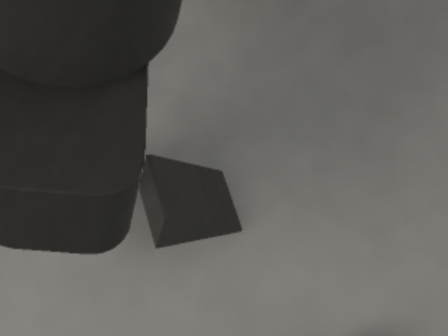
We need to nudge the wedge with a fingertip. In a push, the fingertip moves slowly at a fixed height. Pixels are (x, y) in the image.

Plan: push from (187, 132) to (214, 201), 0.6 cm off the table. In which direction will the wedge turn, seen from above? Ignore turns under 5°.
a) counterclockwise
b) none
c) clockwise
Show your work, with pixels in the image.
In the image, it goes mostly down.
The center of mass is at (181, 201). Projected to the push's height, it's at (179, 207).
The push's line passes right of the center of mass.
Pushing down, right of the center of mass, turns it clockwise.
Answer: c
